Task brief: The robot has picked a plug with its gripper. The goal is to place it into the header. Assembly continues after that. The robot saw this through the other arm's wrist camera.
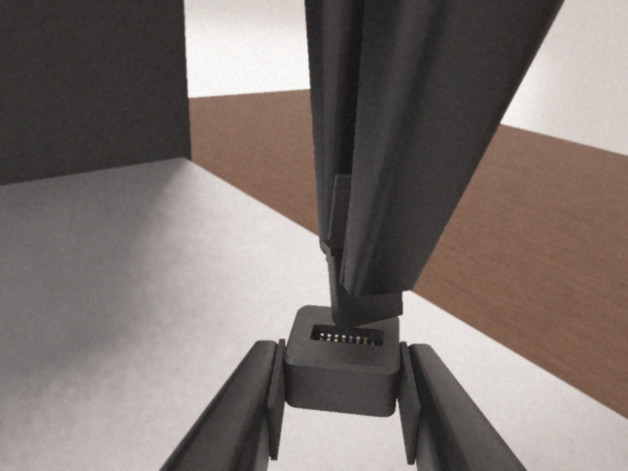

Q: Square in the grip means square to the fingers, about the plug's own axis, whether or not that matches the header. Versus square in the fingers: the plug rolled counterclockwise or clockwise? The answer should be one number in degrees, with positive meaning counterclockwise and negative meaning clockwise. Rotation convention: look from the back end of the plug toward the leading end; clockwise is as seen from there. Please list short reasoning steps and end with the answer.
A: Across its leading end, its midline runs from [335, 325] to [398, 310]
Square in the fingers, that would run from [335, 325] to [398, 310]
So it's rolled about 0°
So: 0
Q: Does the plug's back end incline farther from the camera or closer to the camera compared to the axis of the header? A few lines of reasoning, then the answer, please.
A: If it were straight, the plug would be seen about 54° from end-on
It's seen about 61° from end-on
Its back end leans 61 - 54 = 7° farther from the camera, so its leading end points closer to the camera
So: Farther
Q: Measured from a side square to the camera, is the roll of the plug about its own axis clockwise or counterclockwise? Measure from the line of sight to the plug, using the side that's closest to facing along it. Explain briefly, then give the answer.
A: Across its leading end, its midline runs from [335, 325] to [398, 310]
Square to the camera, that would run from [333, 319] to [402, 316]
So it's rolled about 21° counterclockwise
So: Counterclockwise
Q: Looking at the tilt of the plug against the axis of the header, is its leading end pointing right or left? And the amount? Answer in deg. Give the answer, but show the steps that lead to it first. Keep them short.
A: Leading end at [367, 317]
10 mm back along its center line: [365, 284]
If it were straight, that would be at [369, 287]
The difference has a component of 3.4 px left
At about 3.75 px/mm, that's 3.4 / 3.75 = 0.9 mm
Its back end leans asin(0.9 / 10) = 5° that way, so its leading end points right
So: Right, 5°
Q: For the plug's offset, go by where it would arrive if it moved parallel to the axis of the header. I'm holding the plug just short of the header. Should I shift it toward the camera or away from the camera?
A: I should shift it toward the camera.
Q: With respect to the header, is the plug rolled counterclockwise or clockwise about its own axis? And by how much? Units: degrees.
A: Counterclockwise, 26°
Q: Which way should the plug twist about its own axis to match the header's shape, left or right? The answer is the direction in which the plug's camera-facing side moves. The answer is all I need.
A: Left
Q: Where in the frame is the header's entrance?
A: [347, 334]
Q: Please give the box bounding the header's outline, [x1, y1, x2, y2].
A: [309, 323, 383, 346]
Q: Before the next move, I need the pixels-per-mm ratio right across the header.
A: 3.7
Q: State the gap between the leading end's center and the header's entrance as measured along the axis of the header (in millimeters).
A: 2.9 mm
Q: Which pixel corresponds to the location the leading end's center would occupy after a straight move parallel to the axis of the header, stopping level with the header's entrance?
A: [367, 326]
